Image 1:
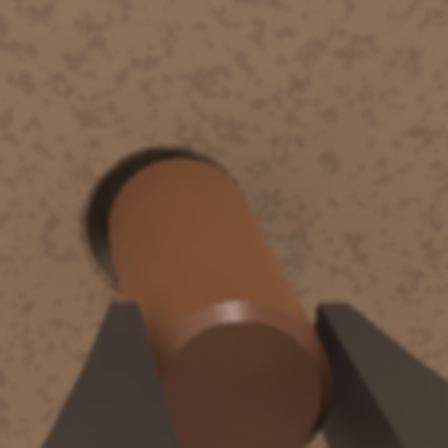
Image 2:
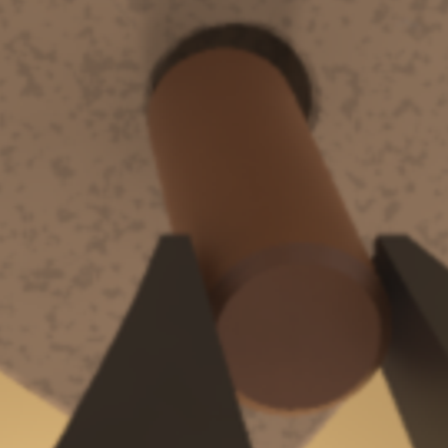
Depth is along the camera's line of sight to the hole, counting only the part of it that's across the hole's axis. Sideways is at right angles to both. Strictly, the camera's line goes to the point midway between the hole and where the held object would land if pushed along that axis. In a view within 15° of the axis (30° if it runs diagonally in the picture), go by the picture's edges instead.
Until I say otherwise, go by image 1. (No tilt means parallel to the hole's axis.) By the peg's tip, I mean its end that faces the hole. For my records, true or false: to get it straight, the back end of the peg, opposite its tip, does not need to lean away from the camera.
False
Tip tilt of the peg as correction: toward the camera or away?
As correction, the tip should be tilted 2° toward the camera.
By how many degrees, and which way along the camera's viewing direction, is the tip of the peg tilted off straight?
2° away from the camera
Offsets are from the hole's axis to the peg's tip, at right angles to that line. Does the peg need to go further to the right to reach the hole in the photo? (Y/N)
N
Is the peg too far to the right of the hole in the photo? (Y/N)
Y
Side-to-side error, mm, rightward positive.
1.8 mm
